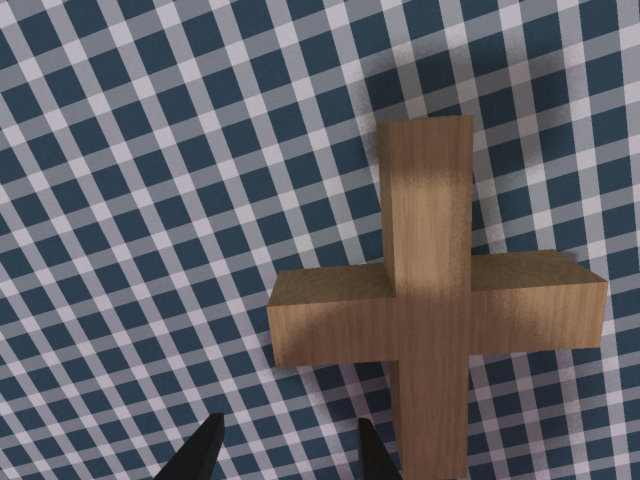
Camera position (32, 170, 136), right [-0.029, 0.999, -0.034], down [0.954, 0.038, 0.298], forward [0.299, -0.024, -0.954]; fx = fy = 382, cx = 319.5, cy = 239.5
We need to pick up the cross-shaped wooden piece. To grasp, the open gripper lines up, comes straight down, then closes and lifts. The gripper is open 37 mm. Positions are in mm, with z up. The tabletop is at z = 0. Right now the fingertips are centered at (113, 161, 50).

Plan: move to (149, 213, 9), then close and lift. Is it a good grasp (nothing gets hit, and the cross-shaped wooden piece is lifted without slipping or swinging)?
Yes
